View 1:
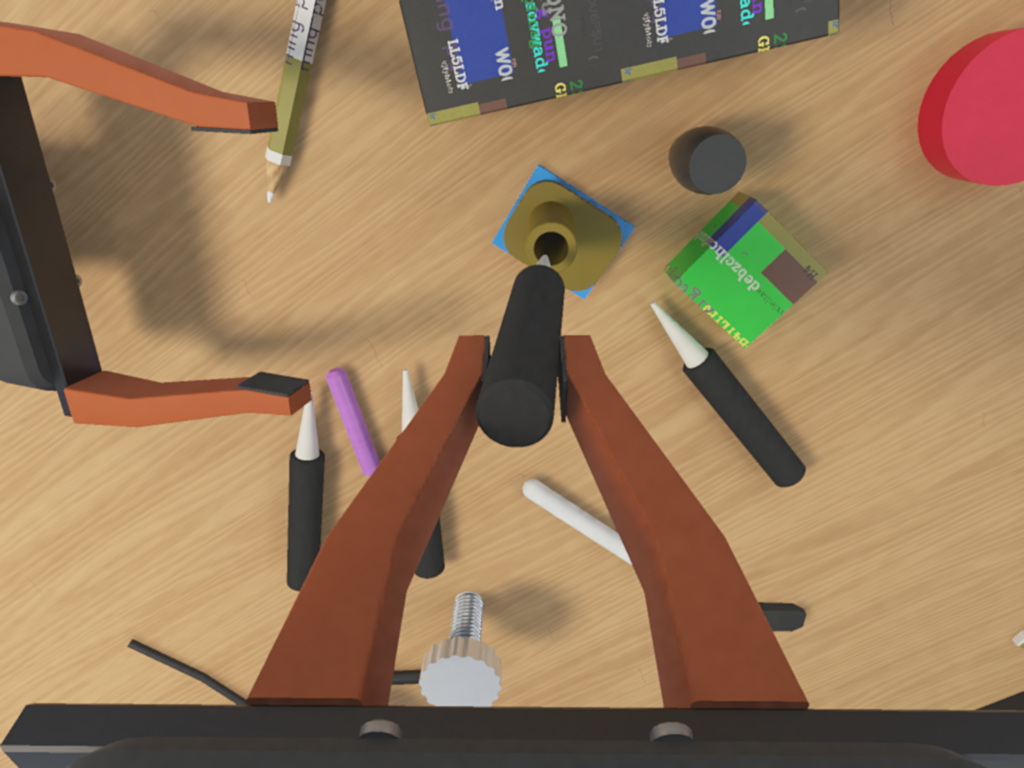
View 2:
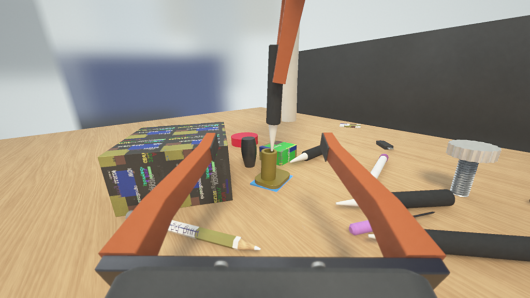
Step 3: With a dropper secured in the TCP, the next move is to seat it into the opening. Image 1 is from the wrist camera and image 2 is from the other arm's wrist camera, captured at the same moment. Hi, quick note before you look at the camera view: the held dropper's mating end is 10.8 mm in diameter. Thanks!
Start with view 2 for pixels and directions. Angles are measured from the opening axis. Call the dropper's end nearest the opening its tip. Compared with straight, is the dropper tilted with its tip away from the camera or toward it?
It's tilted with its tip away from the camera.

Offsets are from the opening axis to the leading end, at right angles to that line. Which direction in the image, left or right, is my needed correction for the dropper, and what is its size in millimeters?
Left, 3.0 mm

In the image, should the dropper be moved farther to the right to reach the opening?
No

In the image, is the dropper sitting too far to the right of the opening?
Yes

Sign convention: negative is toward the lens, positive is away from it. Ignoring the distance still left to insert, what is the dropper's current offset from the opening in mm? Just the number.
-1.9

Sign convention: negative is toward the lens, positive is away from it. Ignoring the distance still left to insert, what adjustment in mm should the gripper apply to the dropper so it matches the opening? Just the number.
1.9
